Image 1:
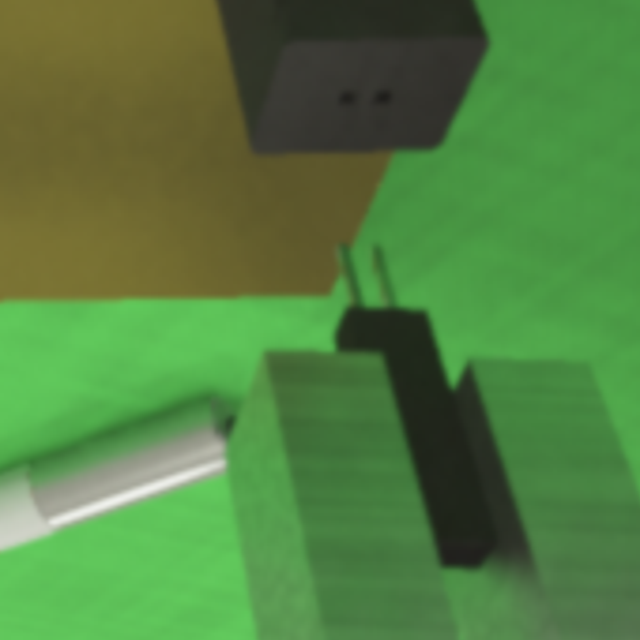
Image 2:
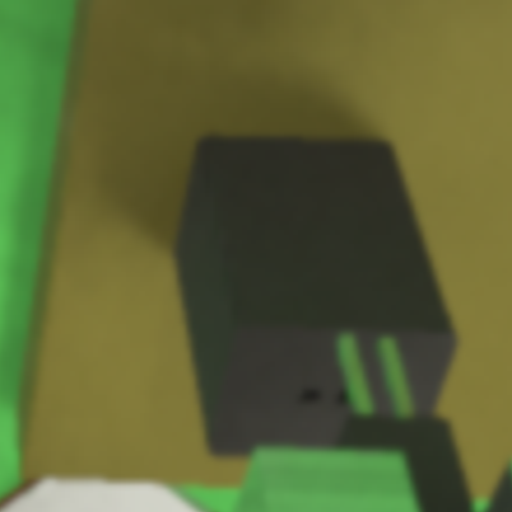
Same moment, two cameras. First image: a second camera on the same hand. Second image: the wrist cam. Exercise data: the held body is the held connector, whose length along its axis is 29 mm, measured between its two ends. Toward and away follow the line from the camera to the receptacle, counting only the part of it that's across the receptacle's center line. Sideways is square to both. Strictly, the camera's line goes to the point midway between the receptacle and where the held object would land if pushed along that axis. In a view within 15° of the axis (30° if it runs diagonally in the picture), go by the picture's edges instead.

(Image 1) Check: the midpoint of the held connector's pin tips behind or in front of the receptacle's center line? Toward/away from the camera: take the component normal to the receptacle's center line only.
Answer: Behind
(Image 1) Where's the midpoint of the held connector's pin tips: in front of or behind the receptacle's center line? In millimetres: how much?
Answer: 10.0 mm behind
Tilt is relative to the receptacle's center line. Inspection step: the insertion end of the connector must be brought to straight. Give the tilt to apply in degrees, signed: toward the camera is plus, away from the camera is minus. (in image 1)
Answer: 7°
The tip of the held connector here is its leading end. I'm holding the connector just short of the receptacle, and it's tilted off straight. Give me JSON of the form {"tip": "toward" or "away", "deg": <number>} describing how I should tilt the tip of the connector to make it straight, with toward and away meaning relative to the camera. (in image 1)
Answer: {"tip": "toward", "deg": 7}
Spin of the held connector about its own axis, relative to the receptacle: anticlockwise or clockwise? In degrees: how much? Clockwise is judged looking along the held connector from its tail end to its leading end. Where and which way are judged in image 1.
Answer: Unclear from this view: probably between 22° clockwise and 10° anticlockwise. A closer look or another angle would help.
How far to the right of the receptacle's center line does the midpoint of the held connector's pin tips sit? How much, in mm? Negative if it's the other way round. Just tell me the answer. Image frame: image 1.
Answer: -3.4
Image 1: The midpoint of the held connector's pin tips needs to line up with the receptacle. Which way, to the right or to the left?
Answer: Right
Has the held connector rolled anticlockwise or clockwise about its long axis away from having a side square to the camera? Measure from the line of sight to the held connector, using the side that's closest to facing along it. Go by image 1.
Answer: Clockwise
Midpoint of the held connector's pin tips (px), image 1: (358, 247)
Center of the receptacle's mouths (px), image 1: (365, 98)
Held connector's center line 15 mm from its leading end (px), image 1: (398, 392)
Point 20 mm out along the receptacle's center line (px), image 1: (427, 307)
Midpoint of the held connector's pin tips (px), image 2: (364, 340)
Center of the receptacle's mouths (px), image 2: (328, 397)
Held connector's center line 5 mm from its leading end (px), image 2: (380, 397)
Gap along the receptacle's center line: 6.4 mm
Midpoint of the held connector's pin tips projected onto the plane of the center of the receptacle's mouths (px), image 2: (347, 279)
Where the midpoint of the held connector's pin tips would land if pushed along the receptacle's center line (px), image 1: (341, 187)
